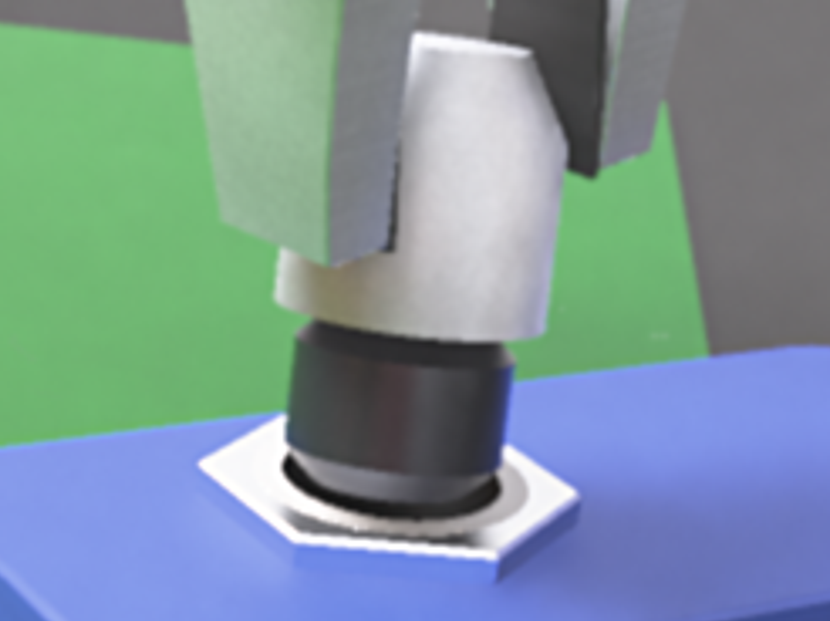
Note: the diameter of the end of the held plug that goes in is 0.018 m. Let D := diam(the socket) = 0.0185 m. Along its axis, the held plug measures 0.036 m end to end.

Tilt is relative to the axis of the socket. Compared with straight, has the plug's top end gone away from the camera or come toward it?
Away
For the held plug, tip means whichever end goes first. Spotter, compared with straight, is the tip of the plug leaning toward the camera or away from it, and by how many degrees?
Toward the camera, 10.6°
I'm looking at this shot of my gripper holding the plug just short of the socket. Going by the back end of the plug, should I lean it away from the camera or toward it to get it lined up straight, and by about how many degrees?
Toward the camera, 10.6°
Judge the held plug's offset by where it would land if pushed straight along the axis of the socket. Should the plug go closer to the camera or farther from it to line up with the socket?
Farther
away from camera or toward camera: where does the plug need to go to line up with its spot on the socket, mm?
away from camera, 4.7 mm
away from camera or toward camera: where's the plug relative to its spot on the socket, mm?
toward camera, 4.7 mm
